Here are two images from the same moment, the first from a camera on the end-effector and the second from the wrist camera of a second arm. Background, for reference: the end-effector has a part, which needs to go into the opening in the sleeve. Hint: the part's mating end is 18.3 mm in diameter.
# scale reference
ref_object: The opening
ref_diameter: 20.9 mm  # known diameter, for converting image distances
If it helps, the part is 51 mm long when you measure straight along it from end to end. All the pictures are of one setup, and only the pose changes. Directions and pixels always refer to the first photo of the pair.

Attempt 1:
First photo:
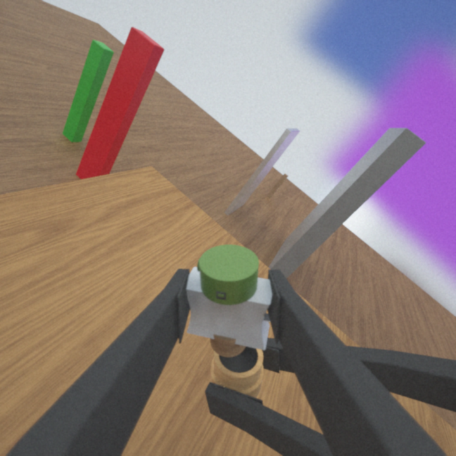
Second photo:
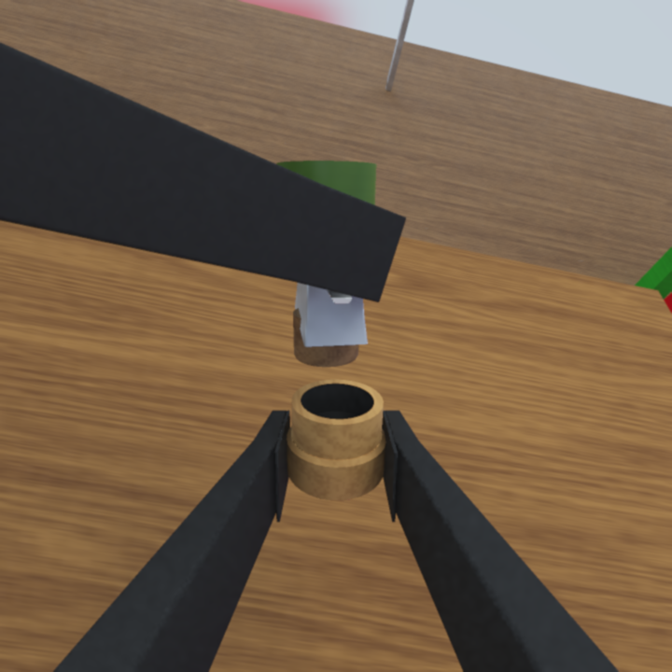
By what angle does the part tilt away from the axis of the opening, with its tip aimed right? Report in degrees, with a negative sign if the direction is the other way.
2

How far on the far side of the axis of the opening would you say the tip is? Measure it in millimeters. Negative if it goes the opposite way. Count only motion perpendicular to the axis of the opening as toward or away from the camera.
-1.8
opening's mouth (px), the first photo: (238, 354)
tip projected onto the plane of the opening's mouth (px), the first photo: (227, 356)

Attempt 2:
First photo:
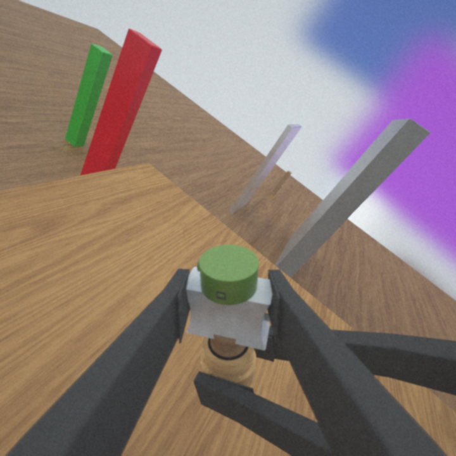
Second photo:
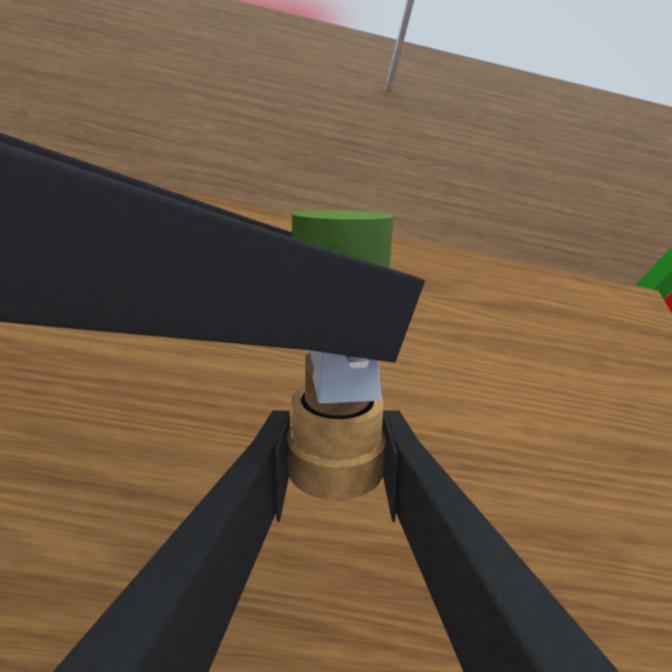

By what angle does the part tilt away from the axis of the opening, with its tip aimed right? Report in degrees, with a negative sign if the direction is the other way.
0

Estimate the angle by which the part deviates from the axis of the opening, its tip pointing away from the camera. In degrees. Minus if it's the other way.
0

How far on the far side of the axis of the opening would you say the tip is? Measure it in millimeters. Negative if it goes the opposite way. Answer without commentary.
0.0
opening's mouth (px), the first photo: (228, 341)
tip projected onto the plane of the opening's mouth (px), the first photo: (228, 341)
